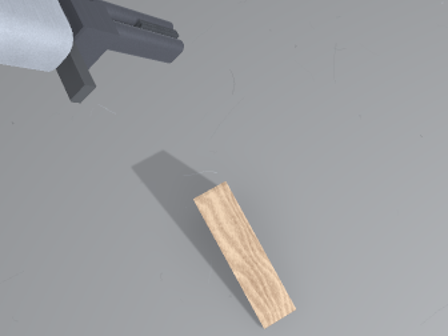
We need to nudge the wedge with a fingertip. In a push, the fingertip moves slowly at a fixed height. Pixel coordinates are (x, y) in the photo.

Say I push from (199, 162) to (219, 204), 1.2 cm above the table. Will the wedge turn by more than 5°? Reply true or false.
false
